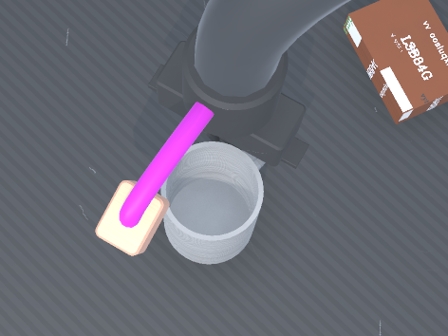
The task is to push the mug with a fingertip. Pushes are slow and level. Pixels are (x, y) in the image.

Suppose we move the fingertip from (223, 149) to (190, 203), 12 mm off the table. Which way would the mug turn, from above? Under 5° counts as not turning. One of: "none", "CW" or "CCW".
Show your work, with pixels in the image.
In the image, it goes mostly down.
The center of mass is at (215, 201). Projected to the push's height, it's at (214, 210).
The push's line passes left of the center of mass.
Pushing down, left of the center of mass, turns it counterclockwise.
Answer: CCW
